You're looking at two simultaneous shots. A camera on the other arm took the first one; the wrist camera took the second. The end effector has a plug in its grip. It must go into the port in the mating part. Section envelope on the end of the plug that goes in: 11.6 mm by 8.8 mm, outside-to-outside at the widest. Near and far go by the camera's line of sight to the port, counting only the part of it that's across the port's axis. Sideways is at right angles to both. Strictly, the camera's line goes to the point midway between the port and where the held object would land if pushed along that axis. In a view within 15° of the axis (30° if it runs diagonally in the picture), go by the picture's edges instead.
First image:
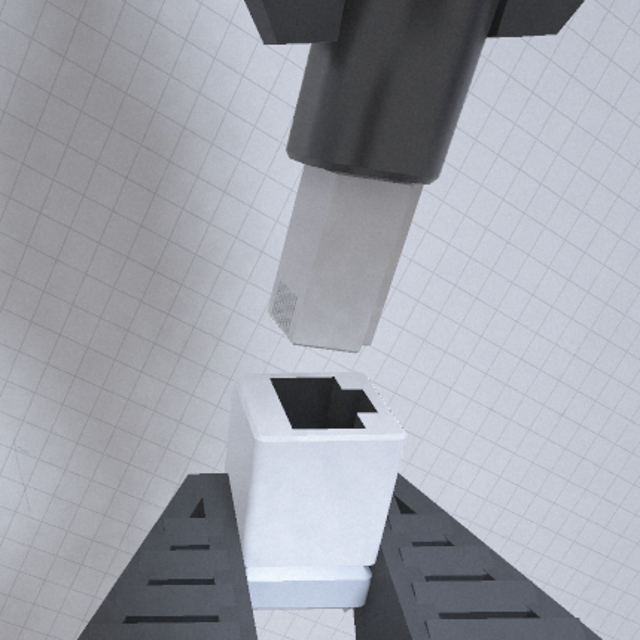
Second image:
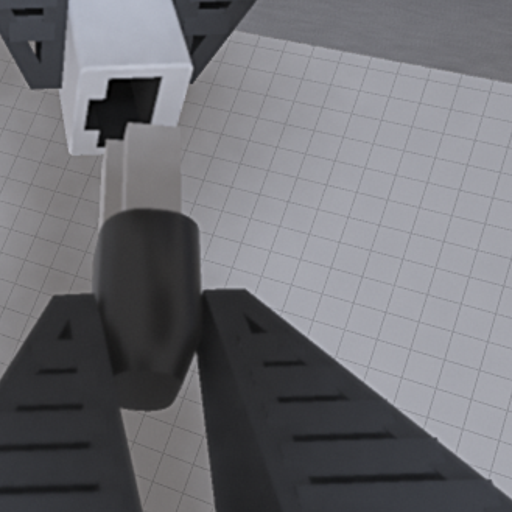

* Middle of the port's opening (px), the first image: (314, 401)
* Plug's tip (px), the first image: (309, 332)
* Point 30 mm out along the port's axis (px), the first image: (370, 70)
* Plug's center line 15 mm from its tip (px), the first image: (356, 170)
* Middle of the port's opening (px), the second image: (127, 113)
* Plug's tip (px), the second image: (145, 154)
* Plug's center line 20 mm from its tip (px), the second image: (143, 278)
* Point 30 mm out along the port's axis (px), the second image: (166, 284)
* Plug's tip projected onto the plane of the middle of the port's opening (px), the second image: (136, 118)
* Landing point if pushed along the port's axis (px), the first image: (299, 398)
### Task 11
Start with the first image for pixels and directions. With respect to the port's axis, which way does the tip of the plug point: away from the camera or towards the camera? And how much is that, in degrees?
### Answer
8° towards
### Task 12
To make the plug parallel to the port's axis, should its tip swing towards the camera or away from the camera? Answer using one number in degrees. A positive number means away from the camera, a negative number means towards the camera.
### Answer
8
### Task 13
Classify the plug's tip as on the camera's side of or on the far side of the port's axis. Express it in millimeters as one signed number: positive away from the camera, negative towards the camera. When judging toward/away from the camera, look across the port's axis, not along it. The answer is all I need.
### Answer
0
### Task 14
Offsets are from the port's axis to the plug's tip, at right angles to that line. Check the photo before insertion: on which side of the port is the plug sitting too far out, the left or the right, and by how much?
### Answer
The left, 2 mm
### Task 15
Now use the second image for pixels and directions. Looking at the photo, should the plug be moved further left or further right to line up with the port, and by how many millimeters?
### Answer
Further left, 1 mm
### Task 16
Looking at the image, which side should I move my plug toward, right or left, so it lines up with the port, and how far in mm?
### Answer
Left, 1 mm
